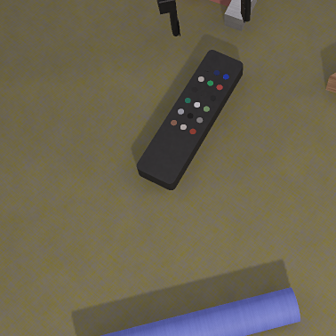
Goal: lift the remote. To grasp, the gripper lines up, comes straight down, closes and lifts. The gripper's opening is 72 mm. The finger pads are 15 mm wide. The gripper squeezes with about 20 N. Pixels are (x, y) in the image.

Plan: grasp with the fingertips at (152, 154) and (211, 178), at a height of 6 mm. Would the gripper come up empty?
Yes
